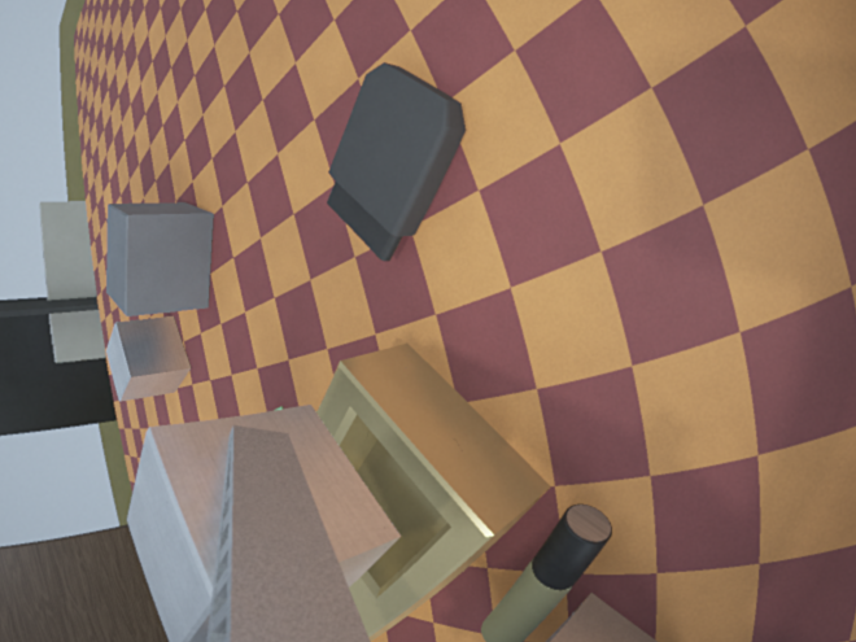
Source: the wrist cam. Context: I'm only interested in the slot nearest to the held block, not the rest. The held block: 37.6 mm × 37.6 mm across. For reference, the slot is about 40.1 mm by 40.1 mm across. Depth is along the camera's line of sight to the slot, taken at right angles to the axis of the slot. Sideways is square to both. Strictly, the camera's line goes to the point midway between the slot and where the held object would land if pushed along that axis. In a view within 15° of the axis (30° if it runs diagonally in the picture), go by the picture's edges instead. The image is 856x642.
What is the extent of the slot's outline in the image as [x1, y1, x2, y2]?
[306, 415, 442, 591]
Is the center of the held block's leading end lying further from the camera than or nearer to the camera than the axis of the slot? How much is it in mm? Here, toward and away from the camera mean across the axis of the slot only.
16 mm nearer
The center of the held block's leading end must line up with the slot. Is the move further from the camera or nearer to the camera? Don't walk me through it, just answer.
further
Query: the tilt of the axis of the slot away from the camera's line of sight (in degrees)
53.7
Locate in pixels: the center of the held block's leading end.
[322, 512]
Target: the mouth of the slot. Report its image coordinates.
[365, 509]
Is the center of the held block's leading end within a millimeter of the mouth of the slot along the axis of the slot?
no
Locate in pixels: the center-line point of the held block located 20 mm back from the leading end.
[246, 533]
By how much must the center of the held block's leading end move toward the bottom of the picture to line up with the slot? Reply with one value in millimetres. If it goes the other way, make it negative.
4
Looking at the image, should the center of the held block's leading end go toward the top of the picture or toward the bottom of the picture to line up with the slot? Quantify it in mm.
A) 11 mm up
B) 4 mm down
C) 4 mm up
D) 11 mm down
B
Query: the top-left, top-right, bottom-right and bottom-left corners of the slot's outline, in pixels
[351, 415], [442, 525], [375, 591], [306, 494]
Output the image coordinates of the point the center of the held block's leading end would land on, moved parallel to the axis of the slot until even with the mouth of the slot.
[391, 481]
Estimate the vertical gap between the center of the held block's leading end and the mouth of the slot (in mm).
23
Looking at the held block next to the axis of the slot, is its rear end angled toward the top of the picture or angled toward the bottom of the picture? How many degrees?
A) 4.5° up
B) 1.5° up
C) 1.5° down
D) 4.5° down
A
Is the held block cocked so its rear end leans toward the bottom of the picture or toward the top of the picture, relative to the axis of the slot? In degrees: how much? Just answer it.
4.5° up
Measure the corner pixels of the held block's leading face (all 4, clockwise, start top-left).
[313, 408], [399, 534], [328, 603], [267, 493]
